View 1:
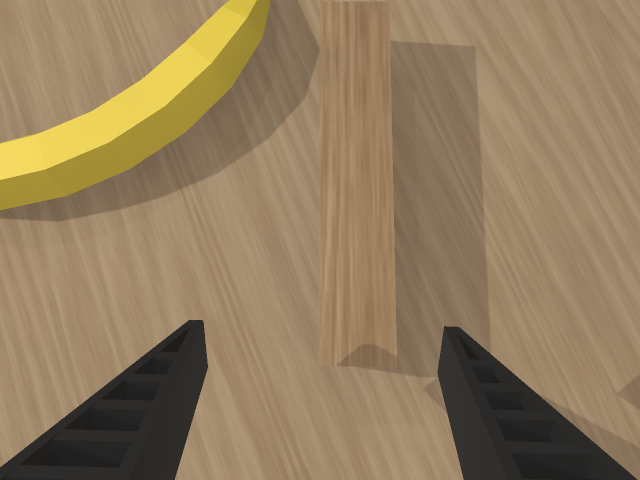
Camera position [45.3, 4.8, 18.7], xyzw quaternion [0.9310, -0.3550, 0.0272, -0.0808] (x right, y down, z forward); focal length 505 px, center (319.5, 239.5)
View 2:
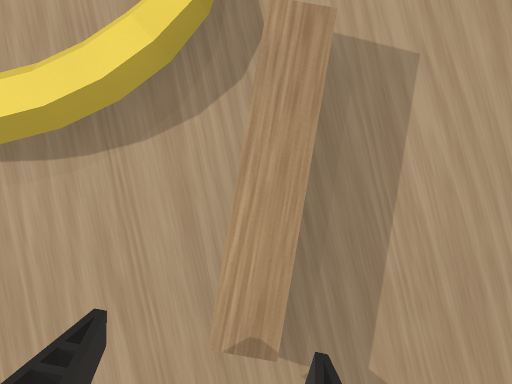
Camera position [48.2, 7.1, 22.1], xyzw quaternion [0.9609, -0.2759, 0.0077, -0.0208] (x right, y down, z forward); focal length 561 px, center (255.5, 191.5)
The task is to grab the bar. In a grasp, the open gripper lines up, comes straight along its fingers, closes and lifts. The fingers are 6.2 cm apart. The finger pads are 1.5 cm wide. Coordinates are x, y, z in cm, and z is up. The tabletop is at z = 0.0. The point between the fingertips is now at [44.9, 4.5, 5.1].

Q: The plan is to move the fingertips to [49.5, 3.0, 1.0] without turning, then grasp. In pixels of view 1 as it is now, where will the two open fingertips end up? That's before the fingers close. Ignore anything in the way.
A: [360, 283] and [537, 287]

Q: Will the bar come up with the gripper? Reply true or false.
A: false

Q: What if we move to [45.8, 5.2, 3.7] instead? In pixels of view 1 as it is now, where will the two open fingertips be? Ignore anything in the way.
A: [224, 301] and [434, 306]

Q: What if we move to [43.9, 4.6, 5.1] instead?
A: [172, 367] and [409, 373]

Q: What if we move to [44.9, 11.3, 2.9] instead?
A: [88, 182] and [278, 186]

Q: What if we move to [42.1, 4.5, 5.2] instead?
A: [120, 419] and [361, 425]

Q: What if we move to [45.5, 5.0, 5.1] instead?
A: [211, 313] and [443, 319]

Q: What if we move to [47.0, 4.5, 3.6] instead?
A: [270, 296] and [478, 301]

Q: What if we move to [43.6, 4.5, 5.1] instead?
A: [168, 377] and [405, 383]
